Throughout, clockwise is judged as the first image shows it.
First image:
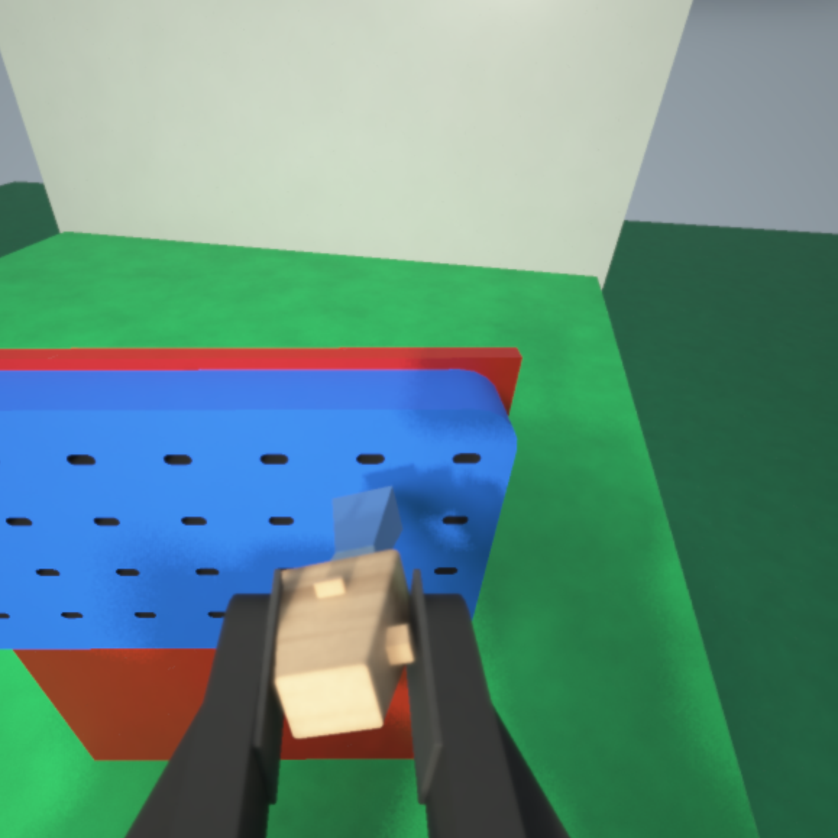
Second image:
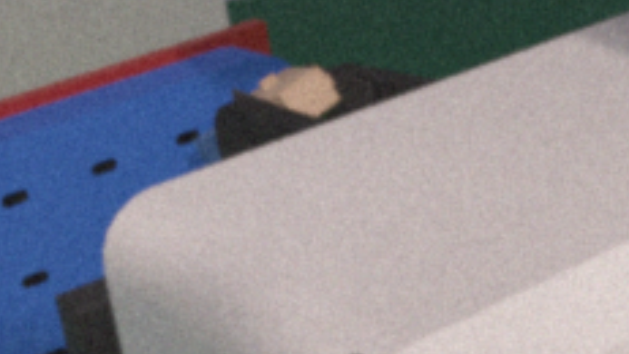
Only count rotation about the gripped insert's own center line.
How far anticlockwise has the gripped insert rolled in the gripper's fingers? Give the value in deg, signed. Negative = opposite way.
14
